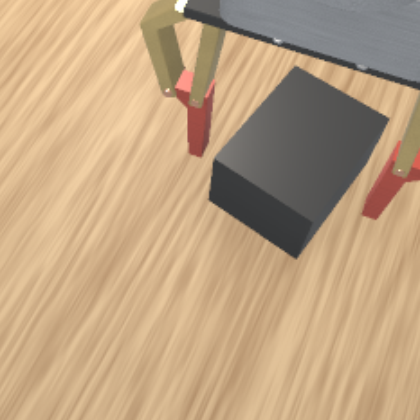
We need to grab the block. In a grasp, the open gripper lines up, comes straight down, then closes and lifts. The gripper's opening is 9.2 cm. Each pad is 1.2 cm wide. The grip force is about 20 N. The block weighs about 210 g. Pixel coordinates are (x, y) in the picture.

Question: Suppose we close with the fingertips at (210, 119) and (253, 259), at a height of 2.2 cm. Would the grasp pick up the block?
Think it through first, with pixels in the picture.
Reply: Way in: clear.
The fingers overlap it by 2.6 cm from their tips.
They meet a corner or a slope.
That's too steep for friction to hold.
Answer: No.
